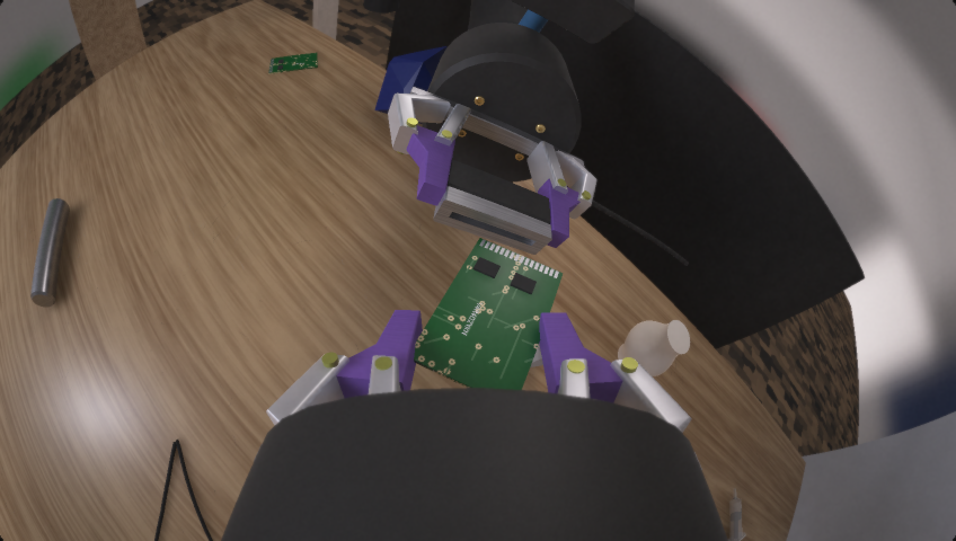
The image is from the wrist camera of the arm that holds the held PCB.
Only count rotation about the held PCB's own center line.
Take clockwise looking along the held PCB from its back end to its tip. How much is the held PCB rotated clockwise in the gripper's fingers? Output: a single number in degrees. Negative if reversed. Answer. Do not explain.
9
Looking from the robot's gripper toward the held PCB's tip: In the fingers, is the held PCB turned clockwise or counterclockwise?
Clockwise
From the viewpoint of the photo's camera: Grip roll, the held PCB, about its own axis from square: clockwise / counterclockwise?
Clockwise
